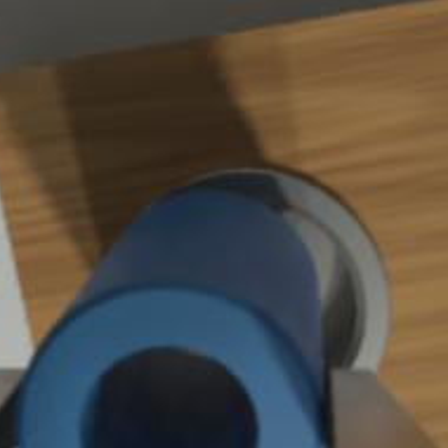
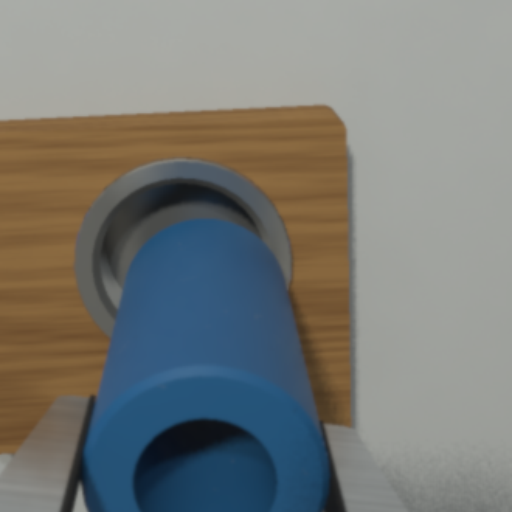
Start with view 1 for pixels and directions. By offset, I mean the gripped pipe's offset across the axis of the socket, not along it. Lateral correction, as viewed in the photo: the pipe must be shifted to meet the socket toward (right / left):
Right

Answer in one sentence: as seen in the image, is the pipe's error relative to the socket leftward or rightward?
Its error is leftward.

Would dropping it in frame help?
Yes

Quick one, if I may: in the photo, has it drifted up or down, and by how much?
Up, 4.1 mm

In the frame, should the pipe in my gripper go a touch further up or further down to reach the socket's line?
down
